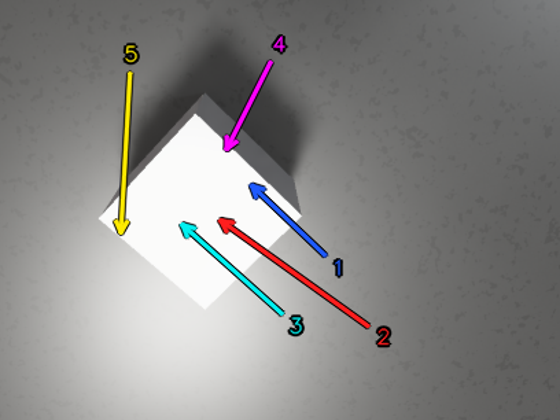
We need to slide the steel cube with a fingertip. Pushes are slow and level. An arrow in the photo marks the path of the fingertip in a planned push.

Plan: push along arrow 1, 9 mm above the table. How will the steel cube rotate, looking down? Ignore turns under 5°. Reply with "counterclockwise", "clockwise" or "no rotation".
counterclockwise
